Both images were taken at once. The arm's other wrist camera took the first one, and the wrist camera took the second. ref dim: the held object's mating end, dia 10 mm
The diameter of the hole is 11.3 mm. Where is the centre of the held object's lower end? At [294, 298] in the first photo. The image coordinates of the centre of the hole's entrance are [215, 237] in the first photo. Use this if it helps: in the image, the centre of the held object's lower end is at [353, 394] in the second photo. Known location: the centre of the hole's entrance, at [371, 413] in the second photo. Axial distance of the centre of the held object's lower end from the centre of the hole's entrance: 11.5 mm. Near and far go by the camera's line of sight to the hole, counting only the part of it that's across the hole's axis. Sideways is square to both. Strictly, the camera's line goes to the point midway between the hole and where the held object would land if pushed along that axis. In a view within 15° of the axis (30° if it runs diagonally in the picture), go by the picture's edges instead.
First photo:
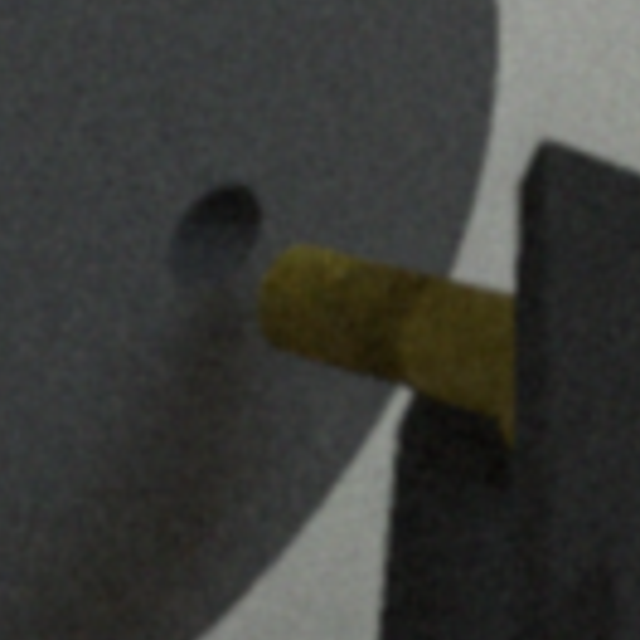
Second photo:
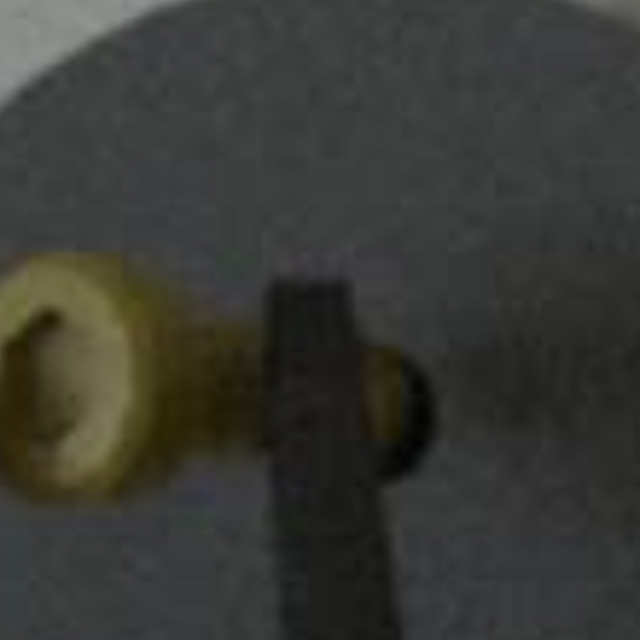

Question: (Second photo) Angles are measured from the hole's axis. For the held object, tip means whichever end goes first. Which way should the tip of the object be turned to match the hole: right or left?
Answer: Left
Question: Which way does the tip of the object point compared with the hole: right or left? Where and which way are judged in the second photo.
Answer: Right
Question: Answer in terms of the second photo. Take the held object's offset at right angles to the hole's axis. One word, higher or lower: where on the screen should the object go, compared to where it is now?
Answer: lower
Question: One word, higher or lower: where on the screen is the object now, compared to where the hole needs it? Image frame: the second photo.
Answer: higher
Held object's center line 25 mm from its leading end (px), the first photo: [480, 347]
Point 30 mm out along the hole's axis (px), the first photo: [411, 397]
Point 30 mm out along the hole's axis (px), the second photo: [301, 407]
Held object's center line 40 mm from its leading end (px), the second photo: [65, 377]
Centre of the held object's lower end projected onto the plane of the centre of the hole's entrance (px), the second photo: [377, 397]
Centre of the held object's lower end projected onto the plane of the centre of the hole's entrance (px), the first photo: [224, 241]
